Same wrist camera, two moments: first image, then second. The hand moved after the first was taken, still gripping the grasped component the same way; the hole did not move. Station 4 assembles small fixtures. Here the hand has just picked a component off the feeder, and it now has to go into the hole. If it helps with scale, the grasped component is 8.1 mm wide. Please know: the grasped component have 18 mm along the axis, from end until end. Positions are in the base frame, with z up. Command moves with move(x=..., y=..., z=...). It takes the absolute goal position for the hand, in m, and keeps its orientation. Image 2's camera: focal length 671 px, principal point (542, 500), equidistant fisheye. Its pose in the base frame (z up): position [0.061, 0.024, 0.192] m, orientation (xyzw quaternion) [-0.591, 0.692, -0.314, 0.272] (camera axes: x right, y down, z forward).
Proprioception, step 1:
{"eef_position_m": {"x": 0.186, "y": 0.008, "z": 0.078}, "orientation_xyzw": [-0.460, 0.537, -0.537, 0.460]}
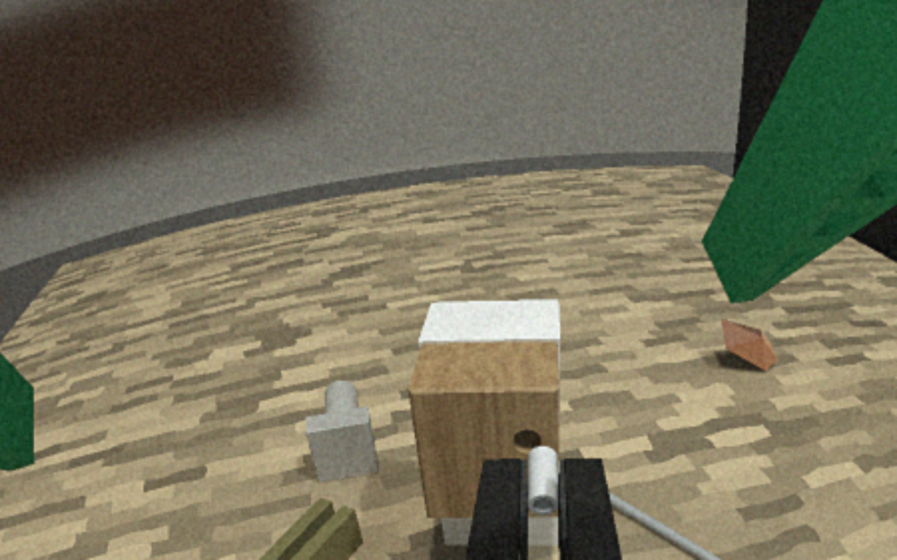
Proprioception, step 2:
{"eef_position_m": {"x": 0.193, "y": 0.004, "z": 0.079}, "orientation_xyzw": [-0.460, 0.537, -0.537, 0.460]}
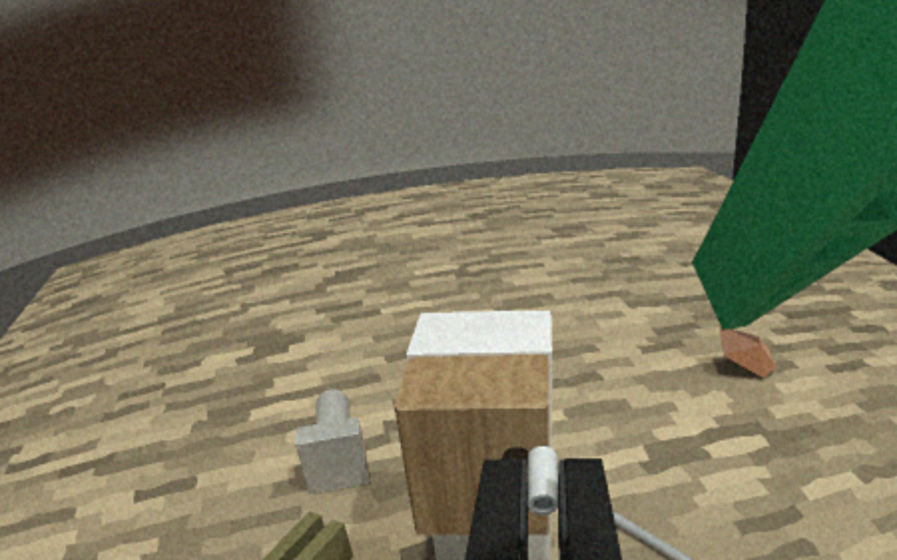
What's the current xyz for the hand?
{"x": 0.193, "y": 0.004, "z": 0.079}

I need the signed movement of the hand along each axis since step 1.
{"x": 0.007, "y": -0.004, "z": 0.001}
